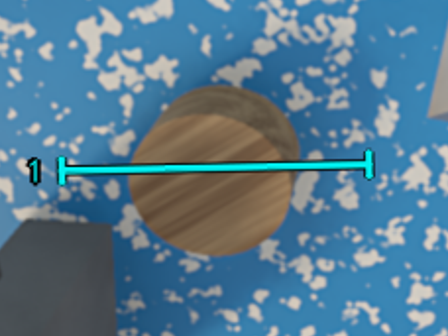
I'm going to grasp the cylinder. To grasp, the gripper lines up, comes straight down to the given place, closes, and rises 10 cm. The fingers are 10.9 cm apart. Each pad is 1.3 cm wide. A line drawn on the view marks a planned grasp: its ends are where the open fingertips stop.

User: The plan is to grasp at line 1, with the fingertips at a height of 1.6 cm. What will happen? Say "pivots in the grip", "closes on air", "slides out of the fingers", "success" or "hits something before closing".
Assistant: success
